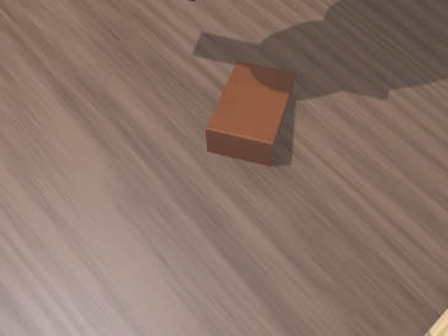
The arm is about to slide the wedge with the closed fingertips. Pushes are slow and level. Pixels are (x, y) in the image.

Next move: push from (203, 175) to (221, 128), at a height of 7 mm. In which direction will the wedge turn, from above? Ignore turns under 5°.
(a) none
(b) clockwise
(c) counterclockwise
b
